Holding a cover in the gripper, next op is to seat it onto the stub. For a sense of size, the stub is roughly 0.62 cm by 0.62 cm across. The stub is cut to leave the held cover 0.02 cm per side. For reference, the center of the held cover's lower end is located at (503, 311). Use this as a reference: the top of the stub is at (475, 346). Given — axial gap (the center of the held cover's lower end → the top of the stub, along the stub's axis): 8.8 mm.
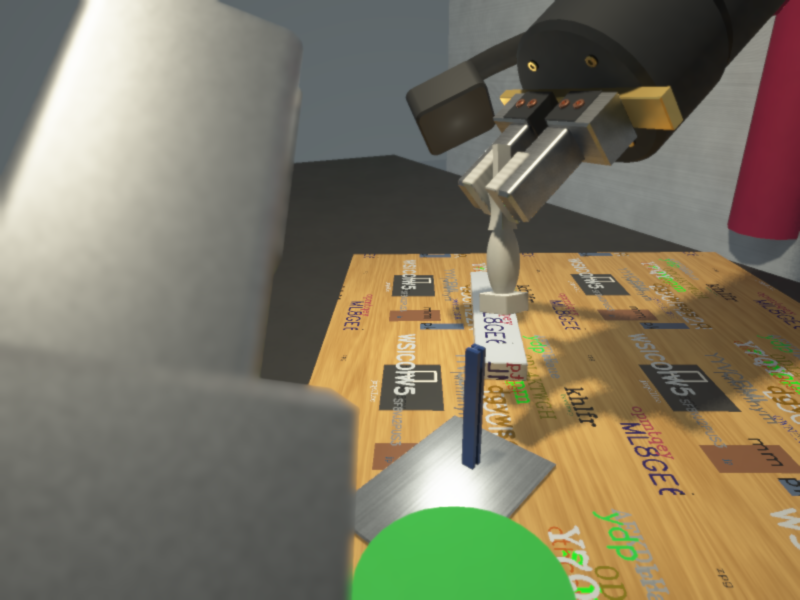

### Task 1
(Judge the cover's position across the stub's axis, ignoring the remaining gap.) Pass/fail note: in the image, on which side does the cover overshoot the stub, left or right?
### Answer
Right
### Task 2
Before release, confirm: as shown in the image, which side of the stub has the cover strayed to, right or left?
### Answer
Right
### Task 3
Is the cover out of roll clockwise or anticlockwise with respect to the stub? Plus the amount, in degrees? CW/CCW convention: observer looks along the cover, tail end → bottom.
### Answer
Clockwise, 9 degrees
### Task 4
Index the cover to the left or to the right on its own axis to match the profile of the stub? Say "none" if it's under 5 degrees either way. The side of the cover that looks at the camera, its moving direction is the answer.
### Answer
Right
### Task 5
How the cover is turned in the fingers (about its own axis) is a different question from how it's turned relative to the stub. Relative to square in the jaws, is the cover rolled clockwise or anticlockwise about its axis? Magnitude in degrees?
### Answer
Anticlockwise, 12 degrees
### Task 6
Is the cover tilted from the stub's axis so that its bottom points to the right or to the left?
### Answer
Right
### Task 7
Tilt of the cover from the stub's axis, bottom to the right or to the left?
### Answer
Right
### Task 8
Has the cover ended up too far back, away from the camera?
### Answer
Yes
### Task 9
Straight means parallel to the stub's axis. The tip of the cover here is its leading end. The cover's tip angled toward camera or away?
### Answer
toward
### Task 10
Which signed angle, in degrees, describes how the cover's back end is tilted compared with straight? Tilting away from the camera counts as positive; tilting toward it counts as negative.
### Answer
+16°
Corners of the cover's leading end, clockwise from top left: (478, 311), (501, 307), (529, 310), (506, 315)
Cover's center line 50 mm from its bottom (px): (502, 195)
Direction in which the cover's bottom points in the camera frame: [0.04, 0.99, 0.12]
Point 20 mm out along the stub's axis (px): (477, 302)
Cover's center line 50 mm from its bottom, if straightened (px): (511, 197)
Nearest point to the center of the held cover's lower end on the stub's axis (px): (476, 327)
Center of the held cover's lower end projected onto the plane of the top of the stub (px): (502, 329)
